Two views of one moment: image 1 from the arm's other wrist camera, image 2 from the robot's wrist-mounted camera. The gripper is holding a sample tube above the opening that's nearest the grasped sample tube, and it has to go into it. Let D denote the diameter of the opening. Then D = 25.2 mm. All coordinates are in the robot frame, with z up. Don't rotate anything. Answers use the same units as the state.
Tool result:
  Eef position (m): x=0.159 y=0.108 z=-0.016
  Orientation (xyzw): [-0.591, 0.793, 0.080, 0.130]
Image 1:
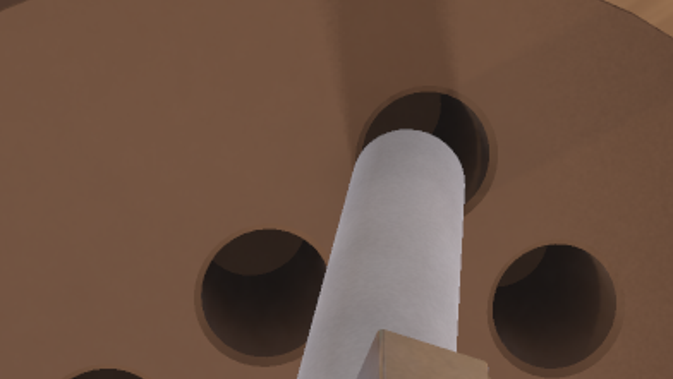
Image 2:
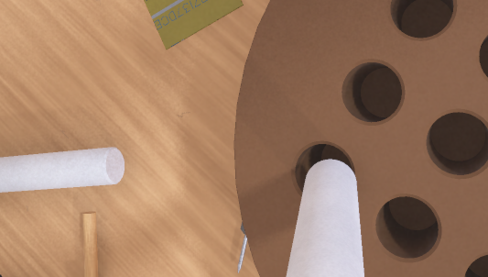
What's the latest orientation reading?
[-0.591, 0.793, 0.080, 0.130]
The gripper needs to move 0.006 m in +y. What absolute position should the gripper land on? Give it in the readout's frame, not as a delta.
x=0.159 y=0.114 z=-0.016
